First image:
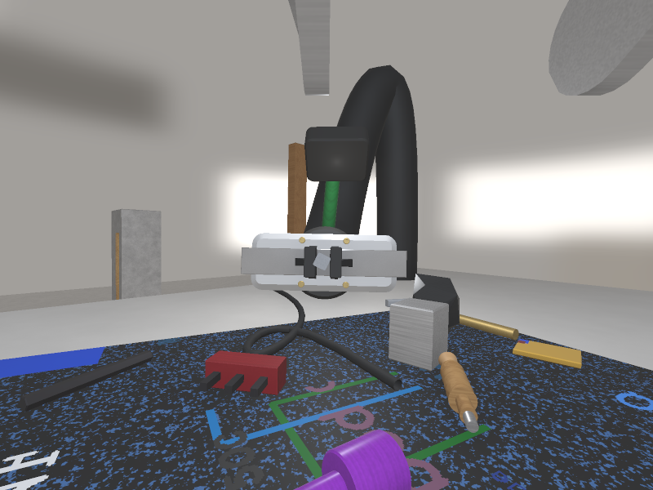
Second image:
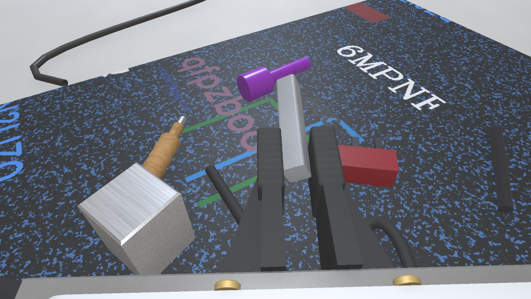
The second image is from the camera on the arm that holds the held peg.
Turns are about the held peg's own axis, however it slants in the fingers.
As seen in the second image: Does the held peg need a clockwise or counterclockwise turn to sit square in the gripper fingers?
clockwise
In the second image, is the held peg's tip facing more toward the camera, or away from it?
away
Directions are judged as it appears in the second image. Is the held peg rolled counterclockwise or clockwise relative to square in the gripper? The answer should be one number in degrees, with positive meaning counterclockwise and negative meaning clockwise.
24
